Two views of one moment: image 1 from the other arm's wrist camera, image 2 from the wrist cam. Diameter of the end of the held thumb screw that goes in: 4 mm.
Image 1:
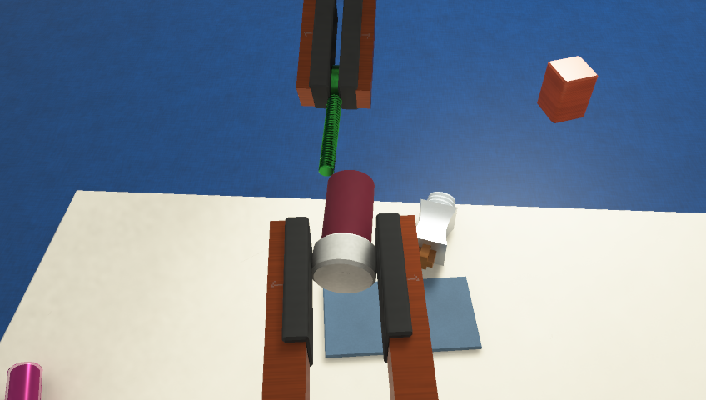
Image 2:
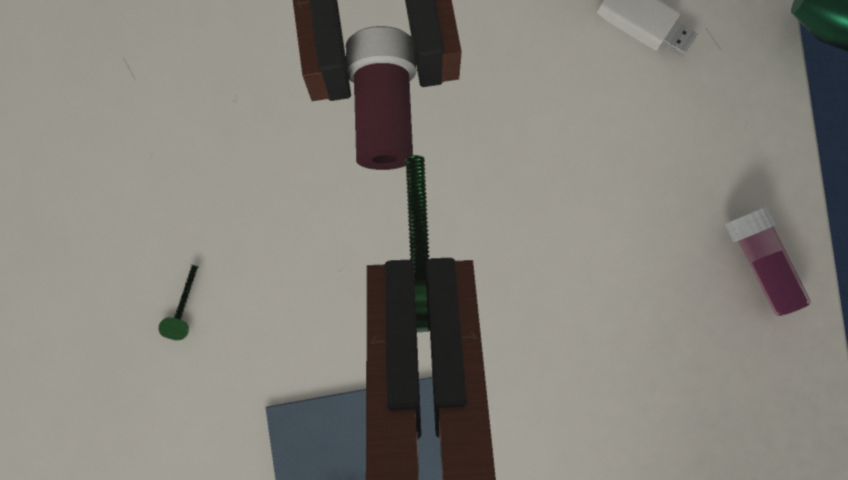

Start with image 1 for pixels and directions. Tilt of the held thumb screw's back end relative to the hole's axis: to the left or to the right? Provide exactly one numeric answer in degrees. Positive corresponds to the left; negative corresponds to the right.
0
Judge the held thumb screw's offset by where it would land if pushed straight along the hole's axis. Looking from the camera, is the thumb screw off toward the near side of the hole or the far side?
Near side
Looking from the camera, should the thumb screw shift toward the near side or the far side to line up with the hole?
Far side
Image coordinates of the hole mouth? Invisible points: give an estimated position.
(351, 184)
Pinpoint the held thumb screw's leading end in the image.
(326, 171)
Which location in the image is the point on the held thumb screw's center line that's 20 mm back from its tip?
(333, 113)
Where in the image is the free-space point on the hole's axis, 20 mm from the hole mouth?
(356, 126)
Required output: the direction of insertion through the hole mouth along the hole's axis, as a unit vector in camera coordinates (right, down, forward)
[-0.06, 0.80, -0.60]
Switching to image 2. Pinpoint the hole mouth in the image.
(384, 160)
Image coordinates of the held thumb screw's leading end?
(415, 158)
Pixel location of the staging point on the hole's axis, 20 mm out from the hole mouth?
(388, 256)
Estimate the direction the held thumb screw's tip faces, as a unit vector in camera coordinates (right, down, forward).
[-0.05, -0.97, 0.25]
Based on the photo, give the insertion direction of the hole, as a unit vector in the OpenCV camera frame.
[-0.05, -0.97, 0.25]
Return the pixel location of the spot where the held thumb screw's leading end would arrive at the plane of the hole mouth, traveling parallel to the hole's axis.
(414, 152)
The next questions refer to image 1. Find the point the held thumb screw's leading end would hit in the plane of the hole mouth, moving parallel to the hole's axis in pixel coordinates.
(325, 175)
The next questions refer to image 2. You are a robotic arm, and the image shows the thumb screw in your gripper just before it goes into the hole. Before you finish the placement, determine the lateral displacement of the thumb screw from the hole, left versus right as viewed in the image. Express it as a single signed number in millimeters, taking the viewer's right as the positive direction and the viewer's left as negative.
+6.1 mm
